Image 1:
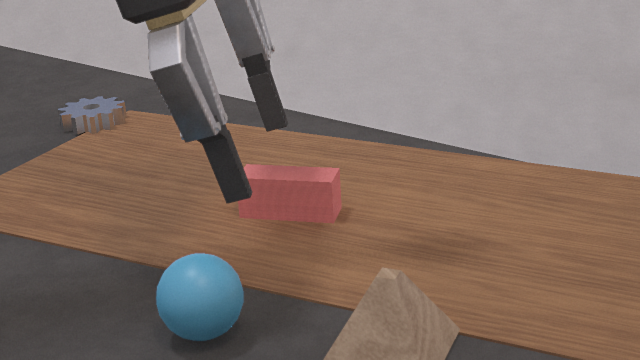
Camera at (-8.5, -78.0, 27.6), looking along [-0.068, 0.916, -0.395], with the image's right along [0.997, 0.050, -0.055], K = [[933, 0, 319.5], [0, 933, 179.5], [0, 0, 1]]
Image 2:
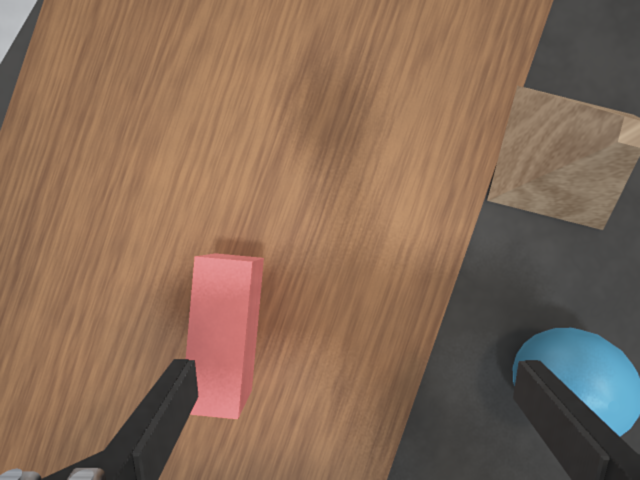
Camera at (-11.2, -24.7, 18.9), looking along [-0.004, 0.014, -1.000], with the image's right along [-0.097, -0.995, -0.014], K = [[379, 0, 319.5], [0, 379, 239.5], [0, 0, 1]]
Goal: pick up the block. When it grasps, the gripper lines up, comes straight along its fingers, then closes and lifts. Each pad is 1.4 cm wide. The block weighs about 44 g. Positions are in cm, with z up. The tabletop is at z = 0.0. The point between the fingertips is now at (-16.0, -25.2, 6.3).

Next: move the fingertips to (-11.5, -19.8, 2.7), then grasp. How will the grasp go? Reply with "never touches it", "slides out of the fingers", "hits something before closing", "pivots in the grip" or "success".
success

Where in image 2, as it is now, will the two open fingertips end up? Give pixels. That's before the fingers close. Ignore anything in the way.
(92, 255) and (337, 254)

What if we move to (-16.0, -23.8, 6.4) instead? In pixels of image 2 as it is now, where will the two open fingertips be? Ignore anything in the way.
(154, 383) and (475, 384)
